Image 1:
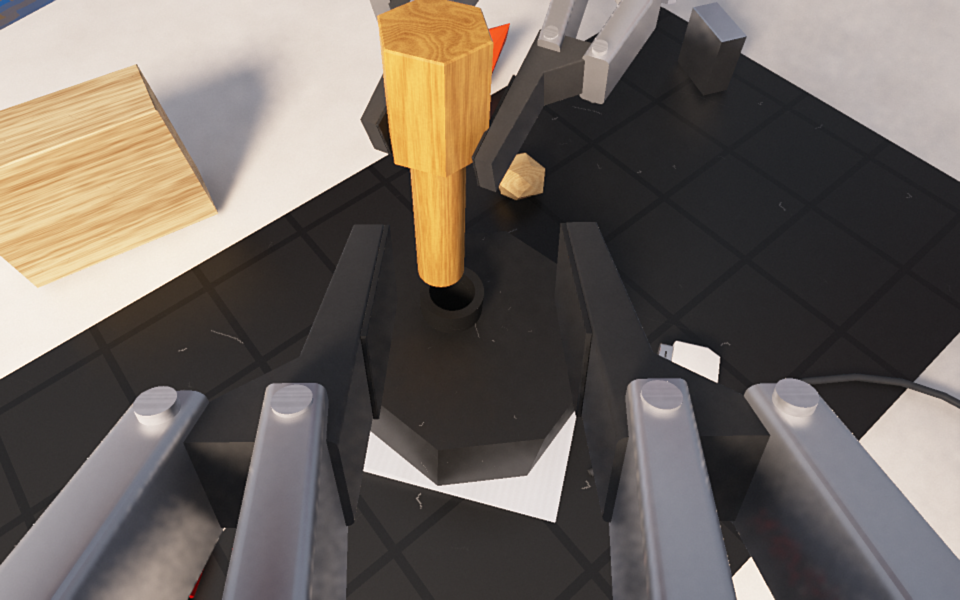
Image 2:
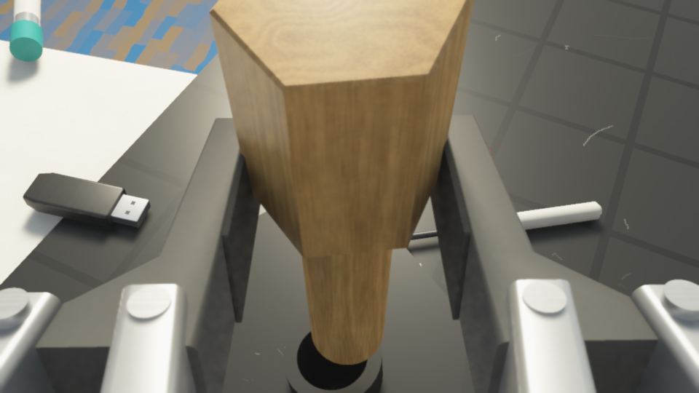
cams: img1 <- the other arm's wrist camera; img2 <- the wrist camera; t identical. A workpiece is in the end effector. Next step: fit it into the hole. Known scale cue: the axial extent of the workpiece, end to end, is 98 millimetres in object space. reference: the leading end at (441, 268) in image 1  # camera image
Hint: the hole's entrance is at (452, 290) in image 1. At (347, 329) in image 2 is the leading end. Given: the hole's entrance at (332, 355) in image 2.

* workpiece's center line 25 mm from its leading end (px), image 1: (439, 223)
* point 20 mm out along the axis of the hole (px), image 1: (453, 262)
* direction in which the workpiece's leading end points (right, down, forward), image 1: [-0.03, 0.58, 0.82]
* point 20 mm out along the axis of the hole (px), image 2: (325, 319)
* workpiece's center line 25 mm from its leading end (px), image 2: (347, 282)
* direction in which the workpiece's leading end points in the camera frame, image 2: [0.00, 0.56, 0.83]
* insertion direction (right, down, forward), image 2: [0.06, 0.61, 0.79]
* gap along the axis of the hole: 13 mm
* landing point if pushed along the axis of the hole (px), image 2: (350, 353)
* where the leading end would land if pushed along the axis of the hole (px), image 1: (440, 287)

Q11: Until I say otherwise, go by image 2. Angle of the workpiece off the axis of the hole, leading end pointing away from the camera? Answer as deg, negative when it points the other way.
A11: 4

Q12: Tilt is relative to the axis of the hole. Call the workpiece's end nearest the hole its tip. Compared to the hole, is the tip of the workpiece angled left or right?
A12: Left.

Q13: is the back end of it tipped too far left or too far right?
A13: right

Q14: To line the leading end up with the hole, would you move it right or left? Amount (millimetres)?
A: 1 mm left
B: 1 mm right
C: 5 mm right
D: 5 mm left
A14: D

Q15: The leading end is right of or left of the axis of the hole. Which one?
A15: right

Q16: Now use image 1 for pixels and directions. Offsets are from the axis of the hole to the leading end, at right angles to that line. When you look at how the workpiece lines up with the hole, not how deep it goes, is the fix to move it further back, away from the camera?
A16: No

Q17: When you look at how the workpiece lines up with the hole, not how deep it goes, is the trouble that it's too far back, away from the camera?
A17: Yes
